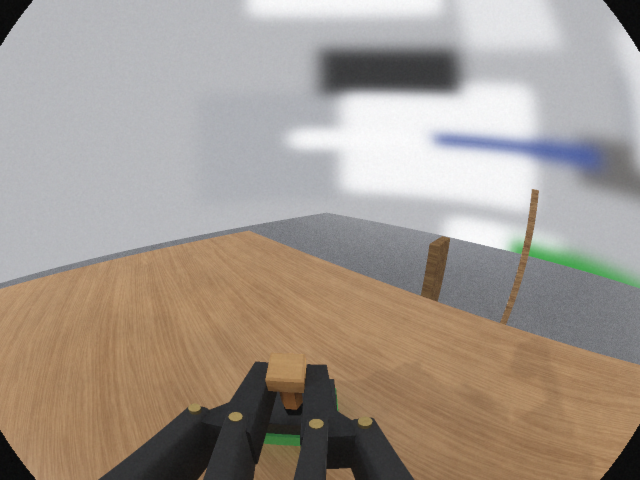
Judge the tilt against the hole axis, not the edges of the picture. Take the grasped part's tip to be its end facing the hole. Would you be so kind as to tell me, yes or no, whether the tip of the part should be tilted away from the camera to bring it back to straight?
No

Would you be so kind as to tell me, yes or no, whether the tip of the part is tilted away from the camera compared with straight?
Yes

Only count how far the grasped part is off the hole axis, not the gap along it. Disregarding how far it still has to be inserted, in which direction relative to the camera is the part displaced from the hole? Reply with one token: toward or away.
toward

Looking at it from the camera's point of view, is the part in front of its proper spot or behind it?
front

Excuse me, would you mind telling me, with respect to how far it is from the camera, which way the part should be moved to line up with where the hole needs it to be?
Farther from the camera

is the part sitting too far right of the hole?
no

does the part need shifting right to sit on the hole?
yes

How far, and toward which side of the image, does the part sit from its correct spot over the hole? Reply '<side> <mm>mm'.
left 0.9mm
